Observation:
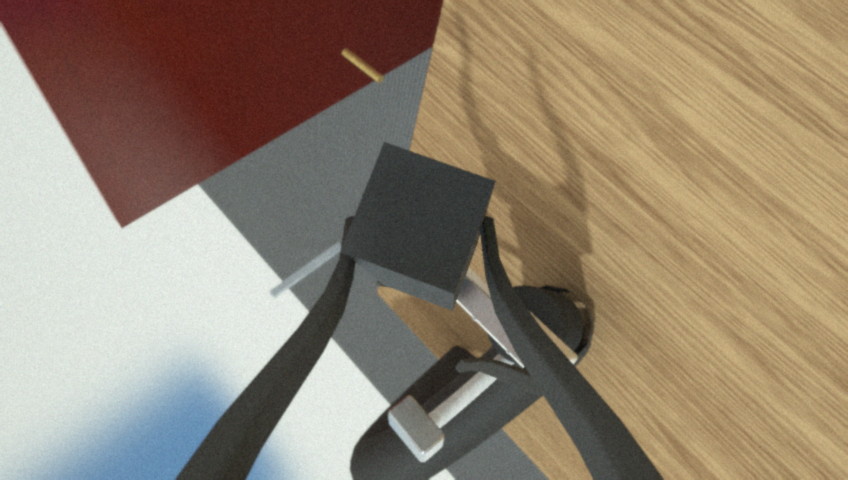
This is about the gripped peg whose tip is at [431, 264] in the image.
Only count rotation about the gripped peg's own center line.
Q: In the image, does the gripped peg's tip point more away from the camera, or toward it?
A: Away

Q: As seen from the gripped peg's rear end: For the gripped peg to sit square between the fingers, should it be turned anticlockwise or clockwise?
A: Anticlockwise

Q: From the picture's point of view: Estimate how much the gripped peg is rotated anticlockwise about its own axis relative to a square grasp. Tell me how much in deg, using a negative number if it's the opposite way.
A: -21

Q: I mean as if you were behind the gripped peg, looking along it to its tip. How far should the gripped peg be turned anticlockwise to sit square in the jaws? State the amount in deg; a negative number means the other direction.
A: 21

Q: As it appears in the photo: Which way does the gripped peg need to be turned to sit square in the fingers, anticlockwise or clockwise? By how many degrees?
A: Anticlockwise, 21 degrees
